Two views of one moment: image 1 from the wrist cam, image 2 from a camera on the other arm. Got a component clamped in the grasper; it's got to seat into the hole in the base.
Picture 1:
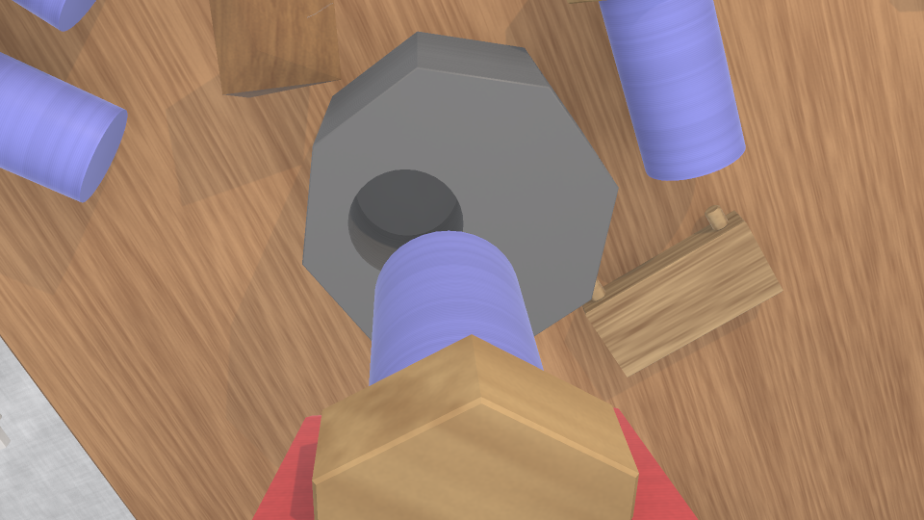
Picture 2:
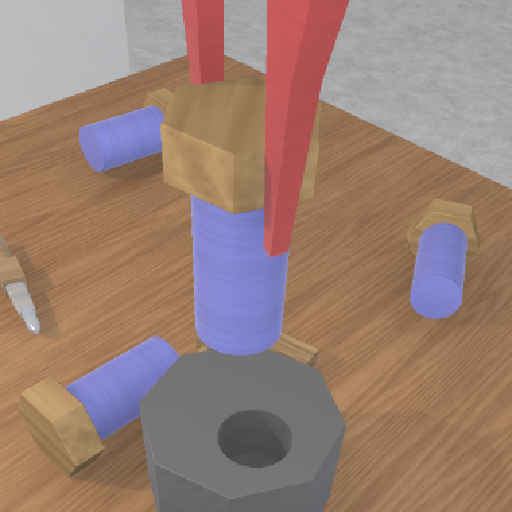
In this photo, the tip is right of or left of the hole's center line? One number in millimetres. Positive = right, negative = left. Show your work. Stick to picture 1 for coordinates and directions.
Tip at (447, 297), hole at (405, 224)
Gap along the axis ≈ 52.0 mm
Pushed straight in, it lands at (441, 207)
Its miss has a component of 35.4 px right
Scale that way ≈ 3.83 px/mm
Offset = 35.4 / 3.83 = 9.2 mm
Answer: 9.2
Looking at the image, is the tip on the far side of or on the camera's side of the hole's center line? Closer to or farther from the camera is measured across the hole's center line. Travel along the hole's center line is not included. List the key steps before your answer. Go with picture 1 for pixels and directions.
Picture 1: tip at (447, 297), hole at (405, 224)
Picture 2: tip at (238, 325), hole at (255, 437)
Let g be the gap along the axis, d the offset away from picture 1's camera, and s the offset to the right in picture 1
s ≈ 9.2 mm
In picture 1 it looks 14.6 mm out along the axis: 0.37 g + 0.93 d - 0.05 s = 14.6
In picture 2 it looks 37.9 mm out along the axis: 0.64 g + 0.36 d + 0.68 s = 37.9
Solving: g = 52.0 mm, d = -4.5 mm
Answer: Camera's side
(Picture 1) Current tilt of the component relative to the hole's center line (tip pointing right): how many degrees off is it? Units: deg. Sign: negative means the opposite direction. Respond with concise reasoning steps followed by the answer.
Tip at (447, 297)
50 mm back along its center line: (463, 448)
If it were straight, that would be at (457, 447)
The difference has a component of 6.1 px right
At about 6.65 px/mm, that's 6.1 / 6.65 = 0.9 mm
Its back end leans asin(0.9 / 50) = 1° that way, so its tip points left
Answer: -1
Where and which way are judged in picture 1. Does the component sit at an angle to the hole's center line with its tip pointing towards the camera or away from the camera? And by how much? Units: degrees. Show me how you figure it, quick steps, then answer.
If it were straight, the component would be seen about 27° from end-on
It's seen about 27° from end-on
Its back end leans 27 - 27 = 0°
Answer: 0 degrees
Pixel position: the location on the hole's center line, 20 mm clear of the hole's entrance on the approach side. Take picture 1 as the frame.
(404, 255)
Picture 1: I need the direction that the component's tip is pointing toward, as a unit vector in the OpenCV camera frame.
[-0.07, -0.41, 0.91]
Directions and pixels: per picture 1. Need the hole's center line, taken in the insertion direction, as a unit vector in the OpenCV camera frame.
[-0.05, -0.41, 0.91]
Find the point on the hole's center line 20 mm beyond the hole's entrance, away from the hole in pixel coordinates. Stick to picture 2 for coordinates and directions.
(257, 403)
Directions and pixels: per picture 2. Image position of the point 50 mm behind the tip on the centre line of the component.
(242, 189)
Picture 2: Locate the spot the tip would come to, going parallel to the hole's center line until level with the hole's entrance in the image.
(235, 424)
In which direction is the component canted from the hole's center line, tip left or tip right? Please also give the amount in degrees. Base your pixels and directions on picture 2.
0 degrees
